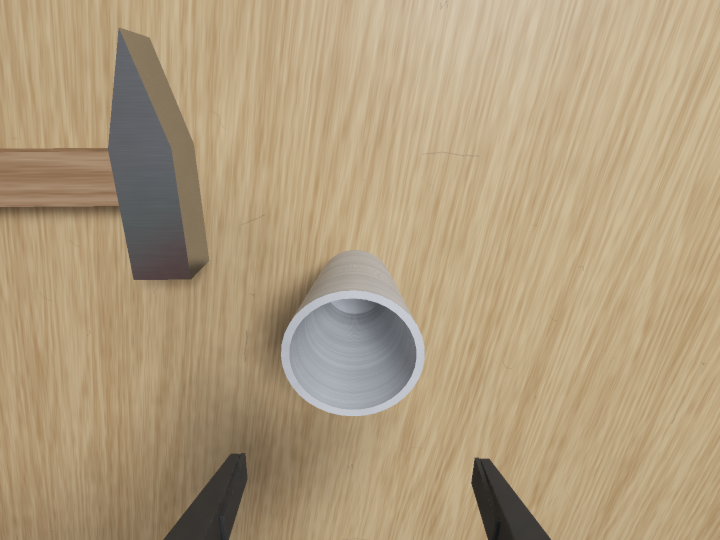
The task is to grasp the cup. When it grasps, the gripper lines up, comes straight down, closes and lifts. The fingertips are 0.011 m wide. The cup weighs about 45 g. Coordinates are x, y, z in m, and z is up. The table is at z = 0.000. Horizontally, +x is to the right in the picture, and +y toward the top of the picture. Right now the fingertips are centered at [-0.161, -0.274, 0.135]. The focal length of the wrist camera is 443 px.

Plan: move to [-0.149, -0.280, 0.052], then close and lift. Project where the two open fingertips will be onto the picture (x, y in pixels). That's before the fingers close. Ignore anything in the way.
[309, 351] and [455, 354]

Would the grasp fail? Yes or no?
Yes

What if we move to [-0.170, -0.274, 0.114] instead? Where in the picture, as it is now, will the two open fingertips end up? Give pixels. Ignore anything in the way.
[235, 424] and [435, 428]

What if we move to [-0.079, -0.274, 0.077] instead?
[458, 368] and [621, 371]

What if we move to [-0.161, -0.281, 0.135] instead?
[248, 481] and [470, 485]

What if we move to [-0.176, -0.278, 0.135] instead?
[201, 473] and [425, 478]
